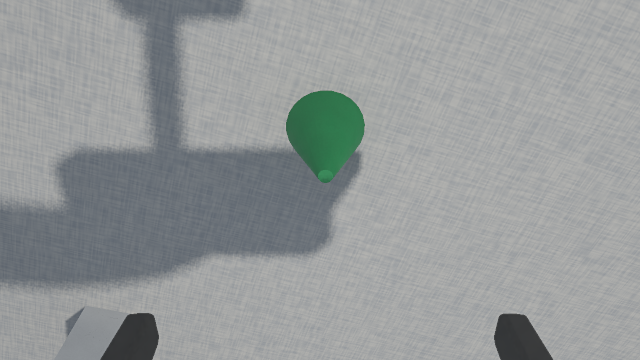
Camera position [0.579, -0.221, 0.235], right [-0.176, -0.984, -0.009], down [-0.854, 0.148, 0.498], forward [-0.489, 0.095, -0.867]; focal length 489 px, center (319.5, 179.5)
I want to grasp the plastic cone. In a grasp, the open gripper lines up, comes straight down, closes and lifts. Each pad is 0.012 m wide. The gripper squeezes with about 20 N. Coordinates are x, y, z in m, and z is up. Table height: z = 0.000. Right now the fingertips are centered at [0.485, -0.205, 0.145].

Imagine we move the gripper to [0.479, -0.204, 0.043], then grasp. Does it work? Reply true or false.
true
